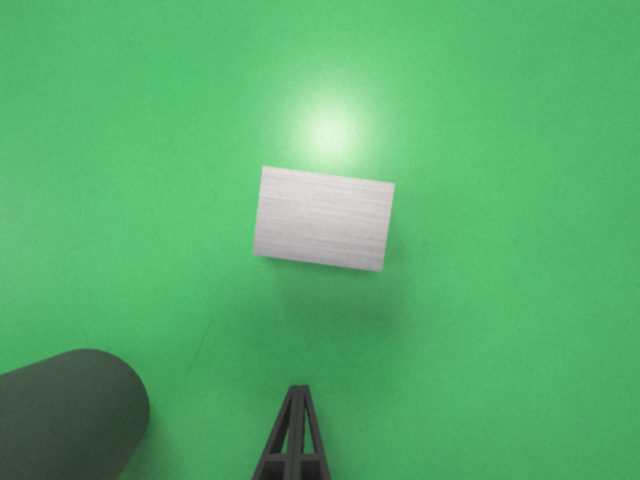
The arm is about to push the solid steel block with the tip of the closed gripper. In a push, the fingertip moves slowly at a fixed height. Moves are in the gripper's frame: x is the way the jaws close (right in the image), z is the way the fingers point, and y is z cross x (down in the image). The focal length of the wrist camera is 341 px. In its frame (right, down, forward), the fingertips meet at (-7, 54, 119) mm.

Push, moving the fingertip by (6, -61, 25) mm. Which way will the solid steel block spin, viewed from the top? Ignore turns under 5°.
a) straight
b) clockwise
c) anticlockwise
b
